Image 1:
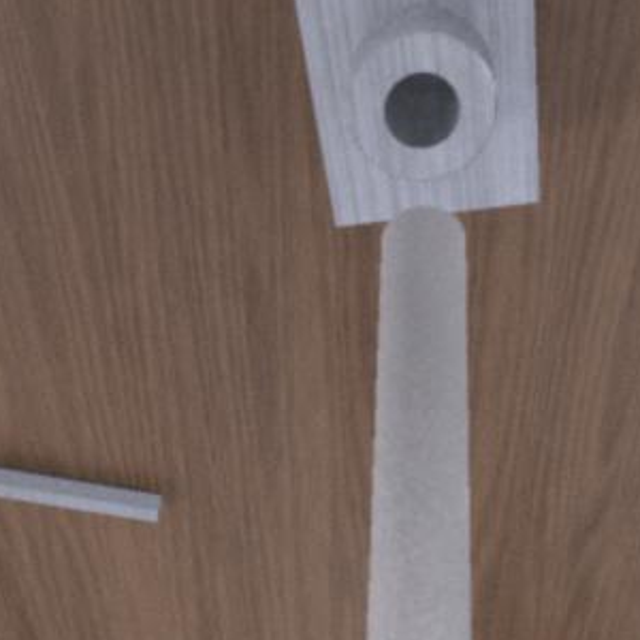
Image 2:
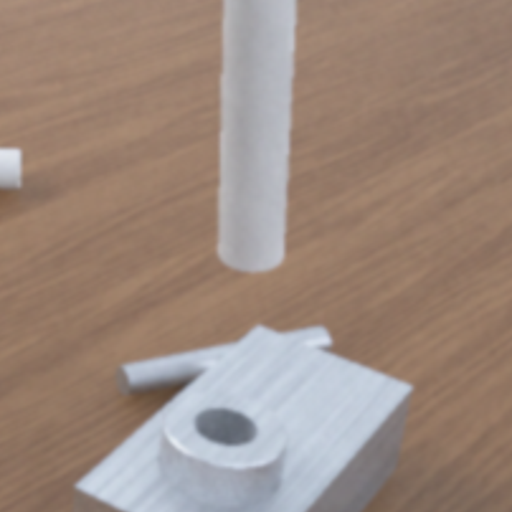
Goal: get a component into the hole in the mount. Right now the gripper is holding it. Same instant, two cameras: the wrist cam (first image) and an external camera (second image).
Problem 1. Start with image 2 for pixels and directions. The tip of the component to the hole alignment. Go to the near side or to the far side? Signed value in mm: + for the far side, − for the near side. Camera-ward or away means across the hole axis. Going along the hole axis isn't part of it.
0
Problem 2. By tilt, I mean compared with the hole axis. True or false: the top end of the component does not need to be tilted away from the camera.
False
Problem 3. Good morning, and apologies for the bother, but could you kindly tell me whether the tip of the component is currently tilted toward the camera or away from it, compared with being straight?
Away
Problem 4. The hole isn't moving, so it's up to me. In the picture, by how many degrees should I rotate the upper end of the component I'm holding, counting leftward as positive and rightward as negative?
-5°
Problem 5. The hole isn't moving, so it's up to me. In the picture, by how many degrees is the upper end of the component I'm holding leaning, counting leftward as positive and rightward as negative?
5°
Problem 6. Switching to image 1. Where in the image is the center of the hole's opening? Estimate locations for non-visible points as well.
(421, 111)
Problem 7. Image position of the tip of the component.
(423, 240)
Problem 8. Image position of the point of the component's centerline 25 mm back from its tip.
(422, 359)
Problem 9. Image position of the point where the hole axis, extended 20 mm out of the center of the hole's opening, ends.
(422, 169)
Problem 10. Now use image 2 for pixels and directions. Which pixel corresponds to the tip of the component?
(250, 253)
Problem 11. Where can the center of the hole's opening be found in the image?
(225, 426)
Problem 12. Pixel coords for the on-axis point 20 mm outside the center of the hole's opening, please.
(237, 346)
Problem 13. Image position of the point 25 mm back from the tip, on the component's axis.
(254, 146)
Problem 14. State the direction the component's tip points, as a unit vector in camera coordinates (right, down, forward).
[0.05, 0.88, 0.48]
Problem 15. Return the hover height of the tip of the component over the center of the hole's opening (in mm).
42
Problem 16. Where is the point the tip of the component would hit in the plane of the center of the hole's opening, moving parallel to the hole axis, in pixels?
(225, 426)
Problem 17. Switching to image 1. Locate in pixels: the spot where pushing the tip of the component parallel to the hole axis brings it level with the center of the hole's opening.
(421, 110)
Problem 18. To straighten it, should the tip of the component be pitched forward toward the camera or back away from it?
The tip should be pitched back away from the camera.
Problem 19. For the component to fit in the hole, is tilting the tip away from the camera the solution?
Yes
